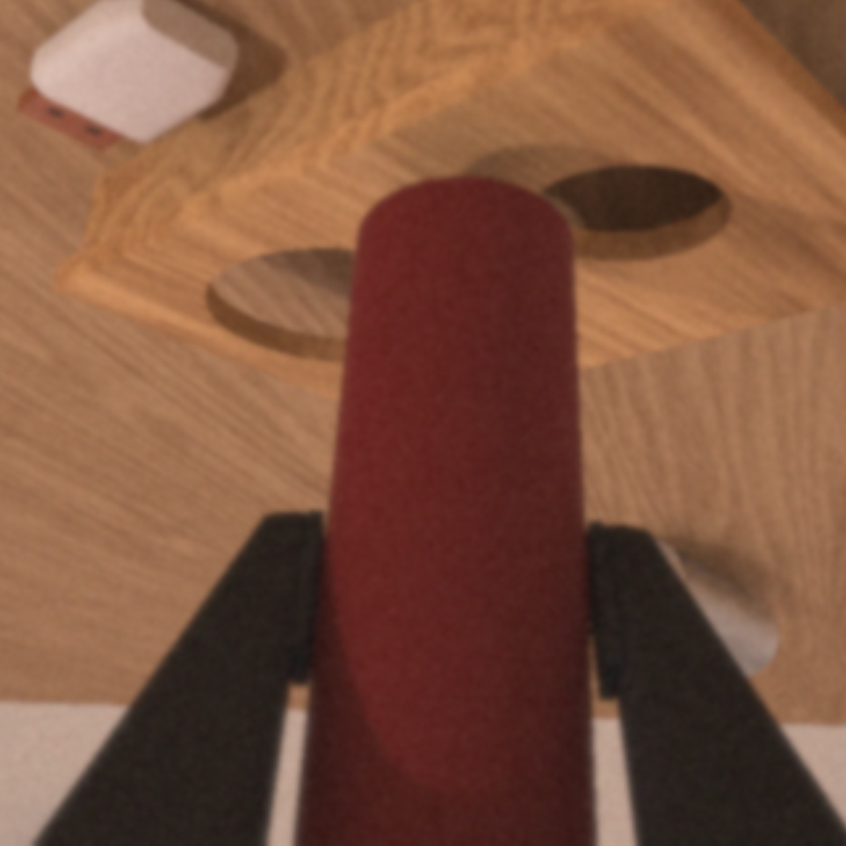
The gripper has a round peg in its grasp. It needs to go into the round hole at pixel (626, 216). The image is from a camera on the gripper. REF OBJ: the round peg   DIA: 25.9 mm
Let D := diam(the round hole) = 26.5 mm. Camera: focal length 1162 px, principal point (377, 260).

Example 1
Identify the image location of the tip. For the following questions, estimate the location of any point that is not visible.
(464, 248)
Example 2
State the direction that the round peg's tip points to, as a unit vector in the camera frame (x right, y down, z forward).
[0.07, -0.79, 0.61]
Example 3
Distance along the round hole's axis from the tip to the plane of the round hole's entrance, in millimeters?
11 mm
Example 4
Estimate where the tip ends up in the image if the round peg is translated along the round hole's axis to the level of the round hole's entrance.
(466, 170)
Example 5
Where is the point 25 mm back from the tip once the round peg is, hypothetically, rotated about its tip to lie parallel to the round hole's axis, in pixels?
(459, 450)
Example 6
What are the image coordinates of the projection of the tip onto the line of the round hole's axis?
(630, 291)
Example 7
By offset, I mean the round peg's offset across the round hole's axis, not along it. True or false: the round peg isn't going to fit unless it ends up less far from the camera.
False
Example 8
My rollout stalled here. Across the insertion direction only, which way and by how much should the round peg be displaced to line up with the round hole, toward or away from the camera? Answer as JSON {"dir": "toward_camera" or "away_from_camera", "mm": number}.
{"dir": "away_from_camera", "mm": 13}
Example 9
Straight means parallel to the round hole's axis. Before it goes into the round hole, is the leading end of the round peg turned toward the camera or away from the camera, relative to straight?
away
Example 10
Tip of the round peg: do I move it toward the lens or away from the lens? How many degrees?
Toward the lens, 11°
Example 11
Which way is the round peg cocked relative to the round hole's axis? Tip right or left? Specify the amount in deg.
left, 1°
